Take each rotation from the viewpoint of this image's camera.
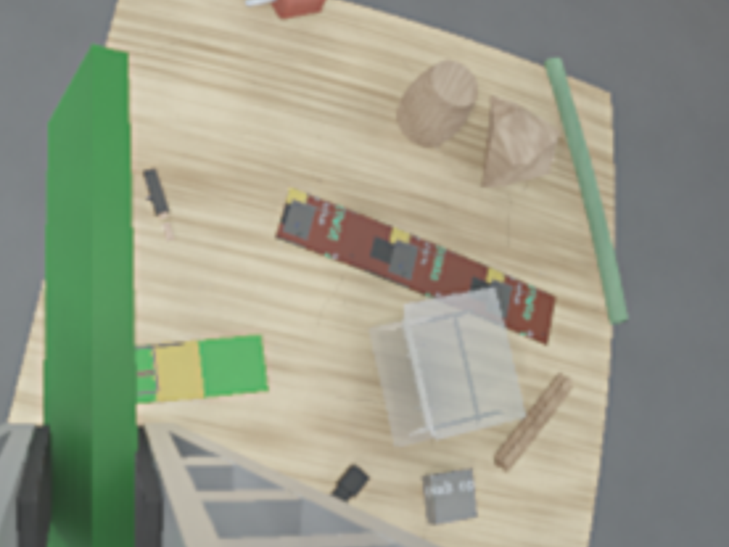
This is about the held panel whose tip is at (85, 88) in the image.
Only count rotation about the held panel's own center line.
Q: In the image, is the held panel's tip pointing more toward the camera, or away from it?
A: away

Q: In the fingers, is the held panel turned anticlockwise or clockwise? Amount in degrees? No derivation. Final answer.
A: 18.7 deg clockwise

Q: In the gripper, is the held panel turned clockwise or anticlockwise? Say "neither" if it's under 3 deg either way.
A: clockwise
